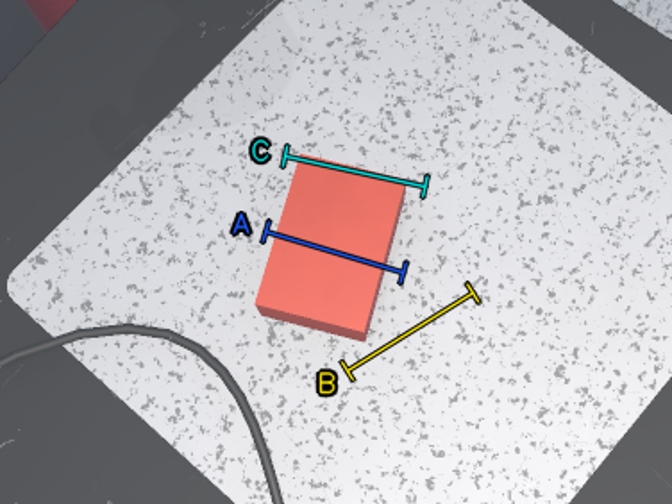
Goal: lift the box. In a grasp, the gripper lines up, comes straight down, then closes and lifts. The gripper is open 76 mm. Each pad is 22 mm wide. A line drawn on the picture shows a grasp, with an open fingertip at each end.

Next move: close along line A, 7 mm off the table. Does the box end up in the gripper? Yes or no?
Yes
